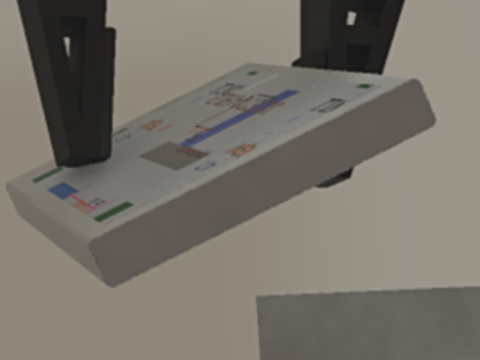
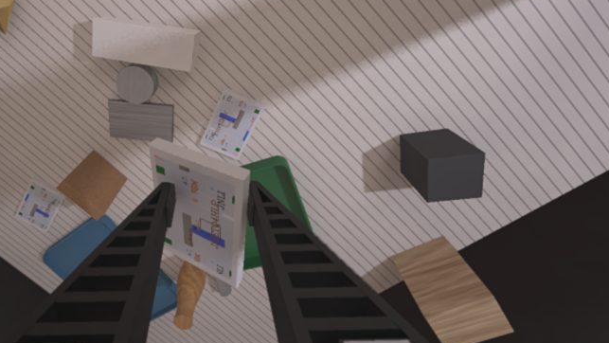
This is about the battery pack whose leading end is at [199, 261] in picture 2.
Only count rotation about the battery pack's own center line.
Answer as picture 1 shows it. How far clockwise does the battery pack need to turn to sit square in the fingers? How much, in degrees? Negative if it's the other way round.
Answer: 31
